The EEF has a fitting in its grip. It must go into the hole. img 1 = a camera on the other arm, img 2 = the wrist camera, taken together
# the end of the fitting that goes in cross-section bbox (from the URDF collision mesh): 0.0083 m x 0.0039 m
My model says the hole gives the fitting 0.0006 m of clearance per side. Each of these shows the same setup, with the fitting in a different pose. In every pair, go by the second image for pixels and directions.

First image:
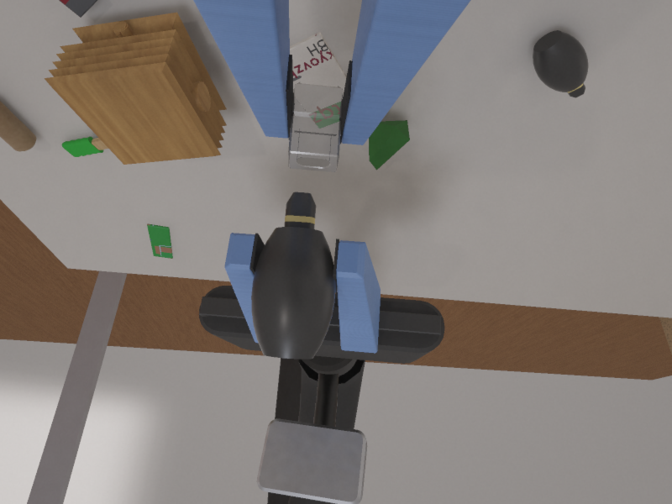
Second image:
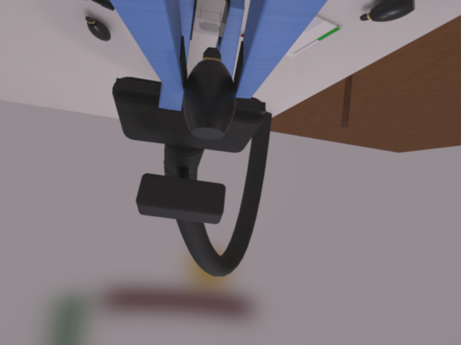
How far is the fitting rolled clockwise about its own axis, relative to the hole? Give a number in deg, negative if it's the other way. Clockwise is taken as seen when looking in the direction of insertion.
-5

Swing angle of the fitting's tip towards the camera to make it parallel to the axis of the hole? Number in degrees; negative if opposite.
9

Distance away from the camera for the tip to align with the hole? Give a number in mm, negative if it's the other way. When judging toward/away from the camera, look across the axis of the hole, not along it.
-1.3

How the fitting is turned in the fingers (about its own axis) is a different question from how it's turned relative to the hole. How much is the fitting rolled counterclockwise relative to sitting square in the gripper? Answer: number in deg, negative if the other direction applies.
-3
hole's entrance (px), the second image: [209, 27]
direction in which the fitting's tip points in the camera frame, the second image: [0.02, -0.93, 0.37]

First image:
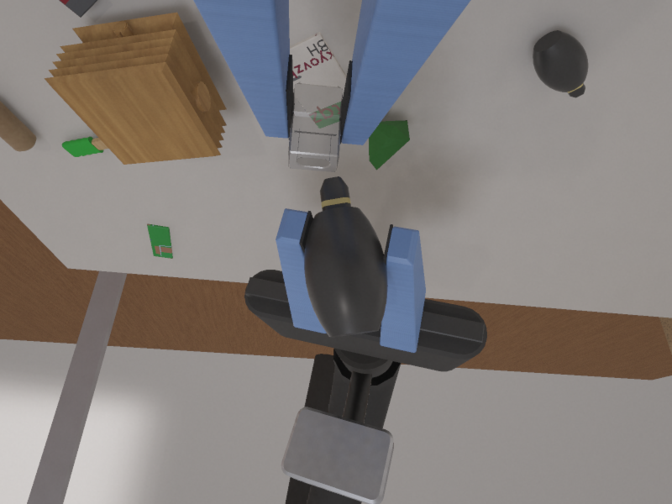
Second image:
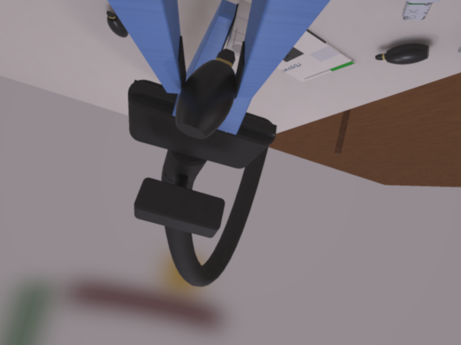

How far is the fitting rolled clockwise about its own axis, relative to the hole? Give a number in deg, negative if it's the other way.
-12

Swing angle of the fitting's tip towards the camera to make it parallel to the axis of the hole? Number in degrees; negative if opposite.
4

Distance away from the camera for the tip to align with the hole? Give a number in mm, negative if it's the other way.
2.1

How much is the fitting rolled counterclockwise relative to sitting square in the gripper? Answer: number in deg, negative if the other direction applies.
0
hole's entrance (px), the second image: [242, 50]
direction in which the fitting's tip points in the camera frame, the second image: [0.35, -0.87, 0.33]

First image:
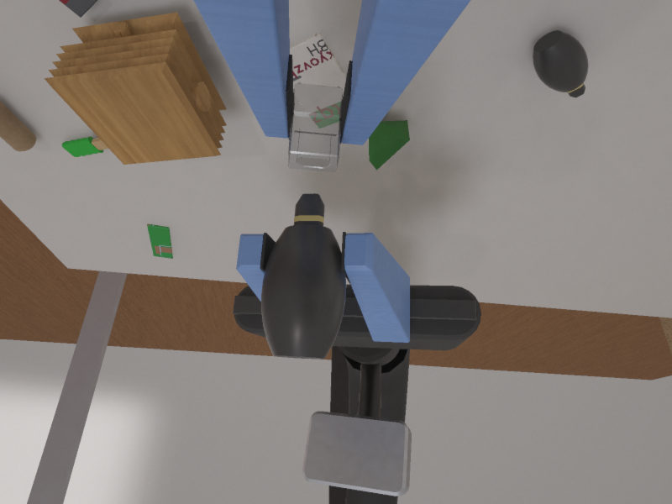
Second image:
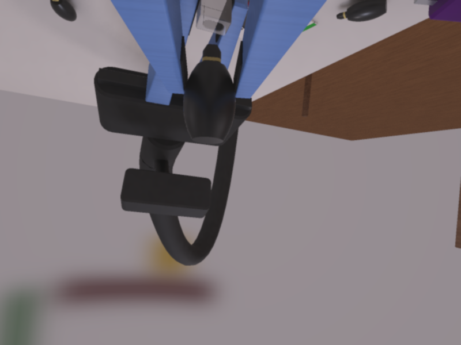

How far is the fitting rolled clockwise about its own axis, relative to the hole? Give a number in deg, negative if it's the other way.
-15

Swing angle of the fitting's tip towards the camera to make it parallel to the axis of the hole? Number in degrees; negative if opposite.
0

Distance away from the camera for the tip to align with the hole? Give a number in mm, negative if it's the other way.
0.0

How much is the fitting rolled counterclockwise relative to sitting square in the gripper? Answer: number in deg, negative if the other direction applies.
0
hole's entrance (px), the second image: [213, 25]
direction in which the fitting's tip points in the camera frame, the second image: [0.03, -0.98, 0.19]

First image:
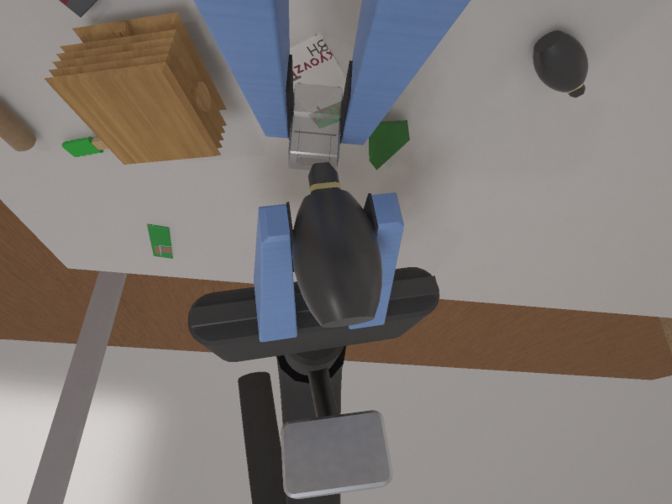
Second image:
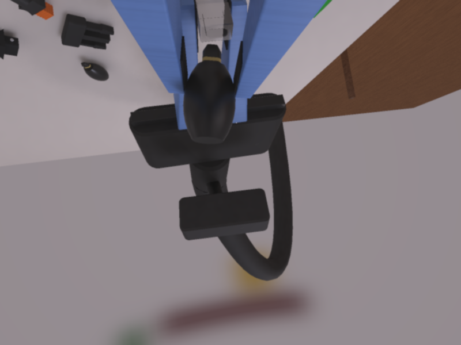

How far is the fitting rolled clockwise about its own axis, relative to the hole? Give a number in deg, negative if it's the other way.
0

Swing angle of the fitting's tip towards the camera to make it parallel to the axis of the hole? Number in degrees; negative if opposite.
-3

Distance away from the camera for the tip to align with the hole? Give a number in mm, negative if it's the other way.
-3.7

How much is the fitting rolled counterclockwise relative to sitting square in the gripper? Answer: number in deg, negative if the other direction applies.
0
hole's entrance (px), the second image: [216, 33]
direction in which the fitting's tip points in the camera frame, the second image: [0.03, -0.98, 0.19]

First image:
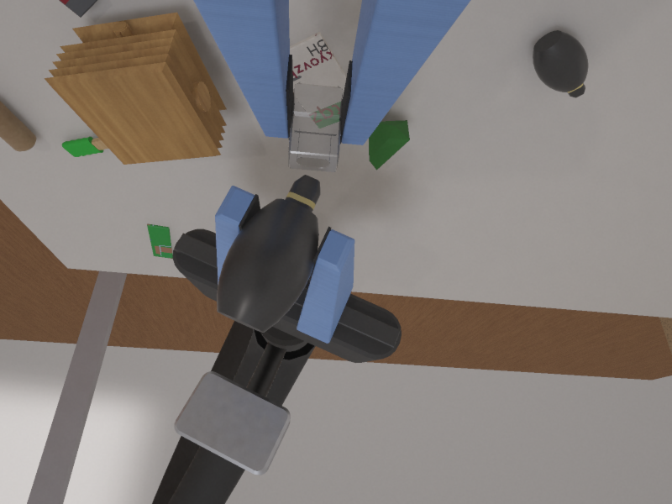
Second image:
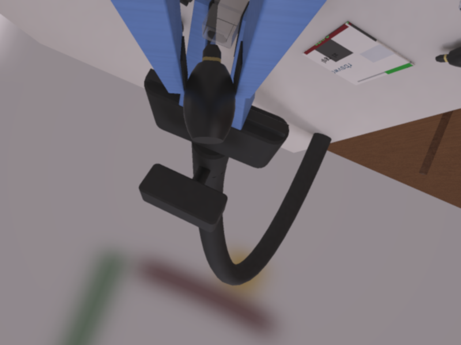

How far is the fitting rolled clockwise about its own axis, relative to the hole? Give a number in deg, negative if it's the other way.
1

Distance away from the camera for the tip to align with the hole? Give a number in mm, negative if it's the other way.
0.2

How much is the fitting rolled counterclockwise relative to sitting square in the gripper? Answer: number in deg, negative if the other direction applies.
0
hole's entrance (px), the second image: [216, 37]
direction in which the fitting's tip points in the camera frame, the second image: [0.03, -0.98, 0.19]
